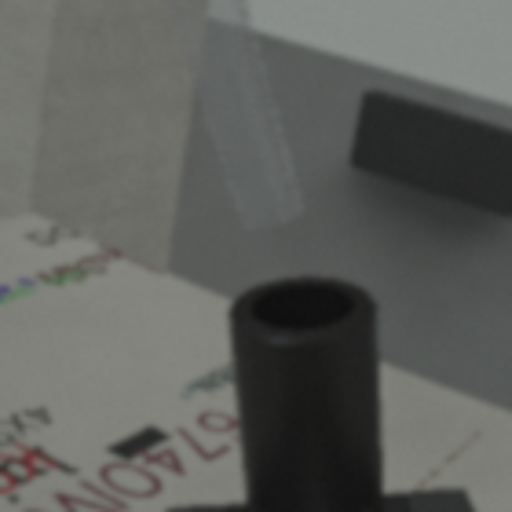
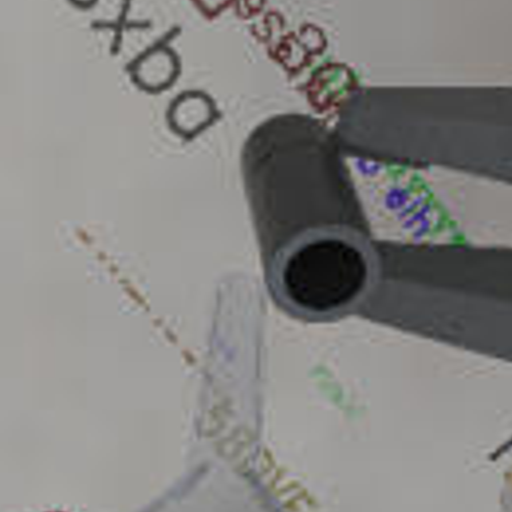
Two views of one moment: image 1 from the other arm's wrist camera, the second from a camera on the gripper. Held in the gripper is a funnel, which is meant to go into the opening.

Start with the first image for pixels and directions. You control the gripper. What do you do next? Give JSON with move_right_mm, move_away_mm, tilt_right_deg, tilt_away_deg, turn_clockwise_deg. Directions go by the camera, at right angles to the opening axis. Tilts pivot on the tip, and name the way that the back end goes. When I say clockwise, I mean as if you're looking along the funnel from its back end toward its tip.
{"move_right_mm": 2.5, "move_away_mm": -11.8, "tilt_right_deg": 13, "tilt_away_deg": -5, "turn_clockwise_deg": 0}
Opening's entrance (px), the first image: [302, 306]
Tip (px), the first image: [273, 217]
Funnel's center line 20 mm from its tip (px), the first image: [221, 50]
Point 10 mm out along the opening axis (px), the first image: [297, 219]
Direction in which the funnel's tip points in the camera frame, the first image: [0.27, 0.95, 0.16]
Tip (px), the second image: [240, 292]
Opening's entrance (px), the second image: [325, 275]
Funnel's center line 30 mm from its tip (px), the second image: [223, 477]
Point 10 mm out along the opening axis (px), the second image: [337, 316]
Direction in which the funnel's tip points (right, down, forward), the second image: [0.04, -0.56, 0.83]
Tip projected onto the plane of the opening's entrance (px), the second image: [235, 268]
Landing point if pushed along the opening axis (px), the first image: [276, 263]
